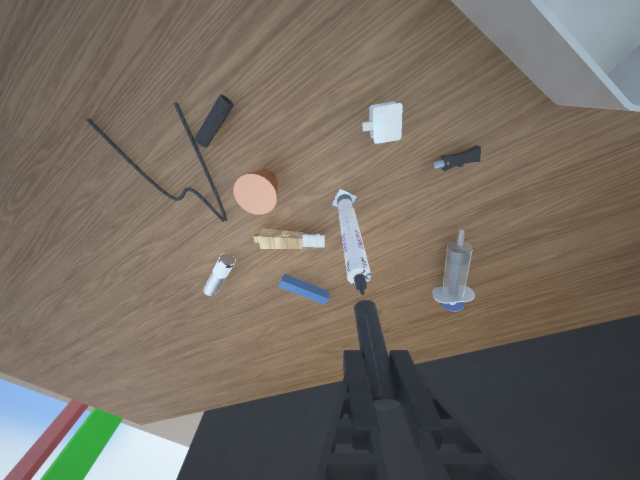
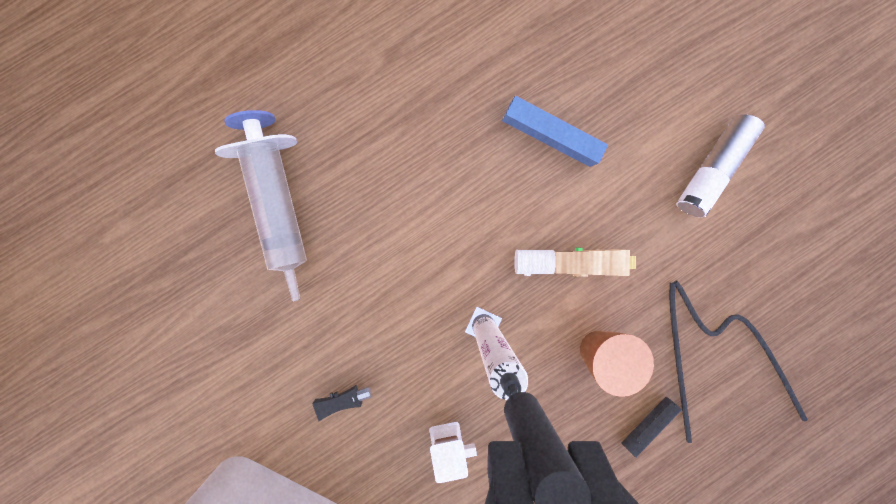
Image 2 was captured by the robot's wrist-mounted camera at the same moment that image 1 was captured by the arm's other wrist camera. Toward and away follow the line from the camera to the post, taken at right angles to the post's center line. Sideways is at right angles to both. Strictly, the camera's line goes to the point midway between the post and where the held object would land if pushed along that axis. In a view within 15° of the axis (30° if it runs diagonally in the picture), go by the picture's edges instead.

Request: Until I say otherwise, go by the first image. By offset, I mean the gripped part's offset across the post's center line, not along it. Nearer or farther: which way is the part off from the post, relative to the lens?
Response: Nearer
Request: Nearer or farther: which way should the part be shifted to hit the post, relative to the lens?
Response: Farther
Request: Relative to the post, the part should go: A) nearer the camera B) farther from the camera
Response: B
